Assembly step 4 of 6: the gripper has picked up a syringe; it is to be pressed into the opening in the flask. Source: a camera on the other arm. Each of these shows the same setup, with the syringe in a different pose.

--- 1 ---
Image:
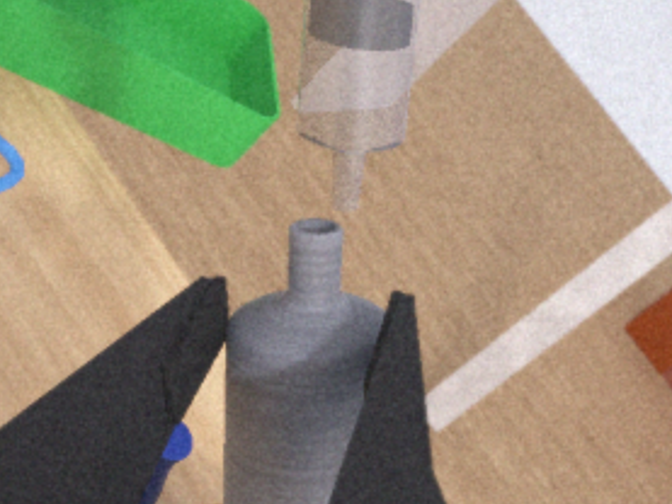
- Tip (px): (344, 206)

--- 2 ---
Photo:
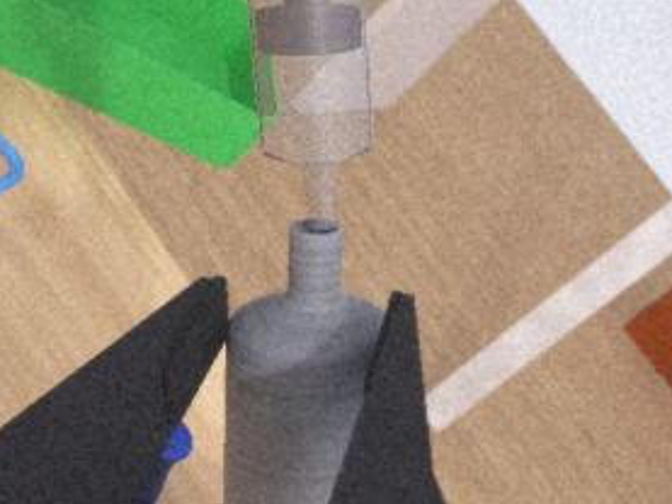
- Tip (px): (323, 225)

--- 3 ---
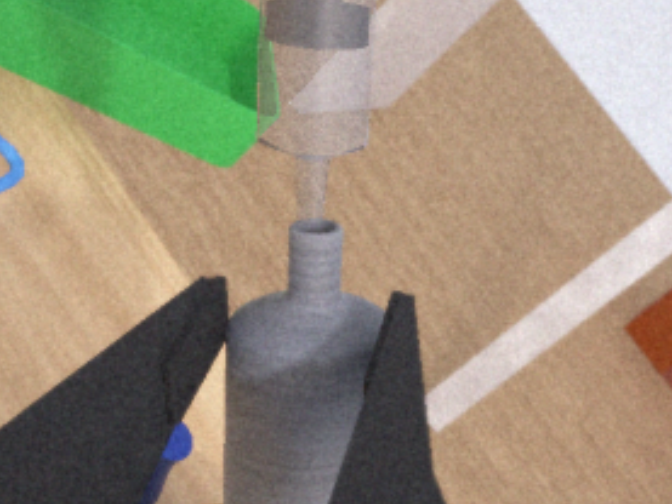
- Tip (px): (309, 218)

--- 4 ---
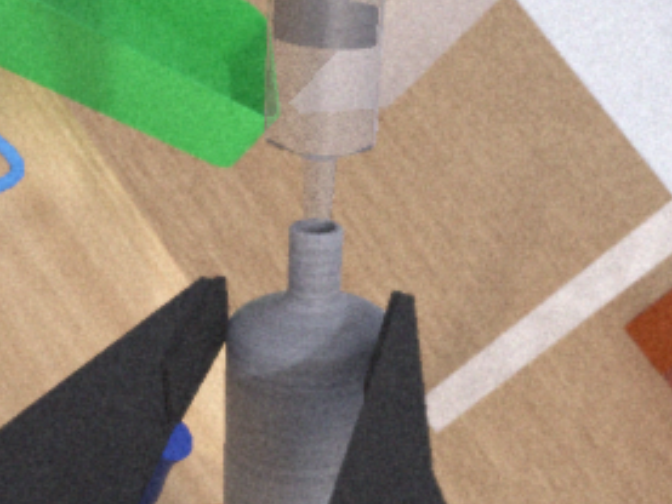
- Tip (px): (316, 218)

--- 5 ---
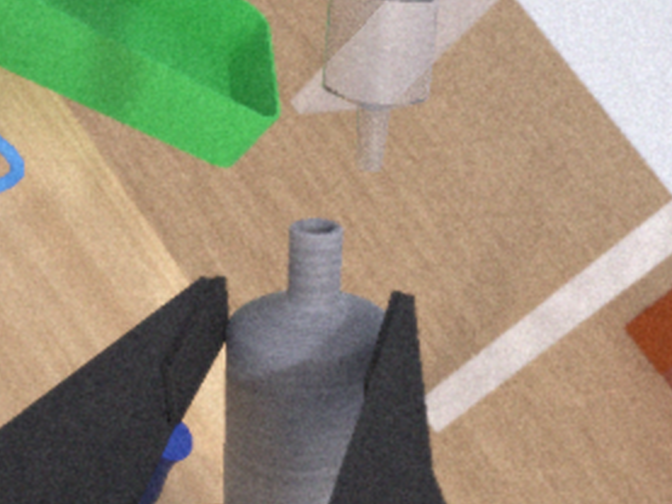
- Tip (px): (368, 168)

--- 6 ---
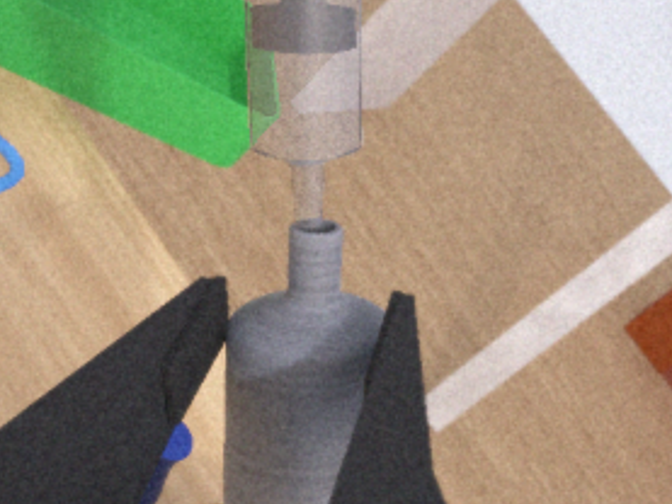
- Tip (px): (308, 223)

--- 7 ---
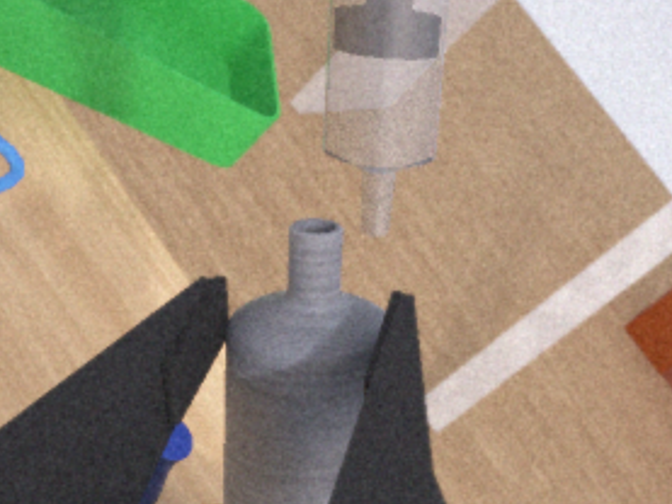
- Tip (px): (374, 231)
